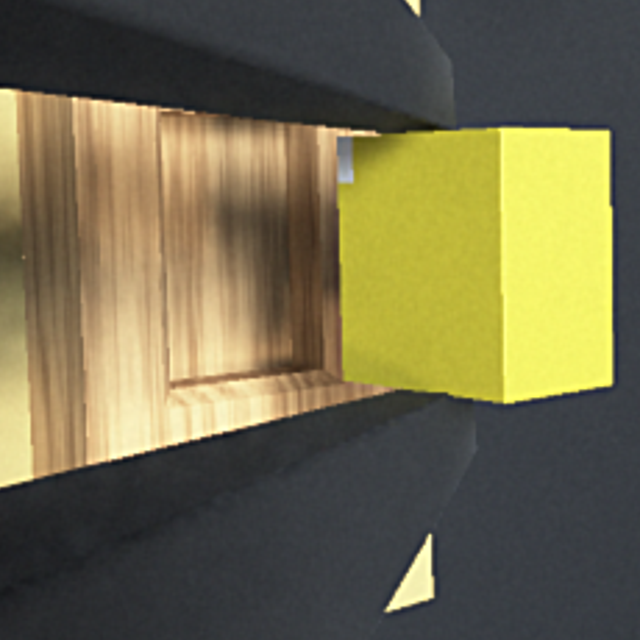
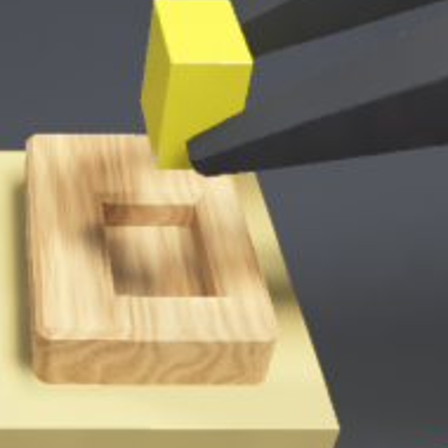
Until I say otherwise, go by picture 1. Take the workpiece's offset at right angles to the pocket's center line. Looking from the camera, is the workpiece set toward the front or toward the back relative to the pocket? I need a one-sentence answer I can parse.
It is set toward the front.
